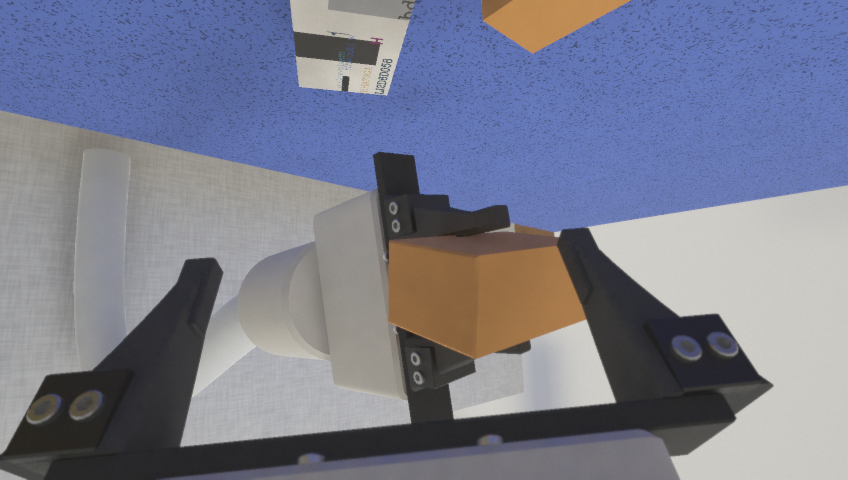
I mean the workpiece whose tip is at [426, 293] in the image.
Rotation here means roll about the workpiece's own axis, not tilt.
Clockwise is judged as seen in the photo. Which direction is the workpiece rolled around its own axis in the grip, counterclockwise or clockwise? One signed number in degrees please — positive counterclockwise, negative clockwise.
-15
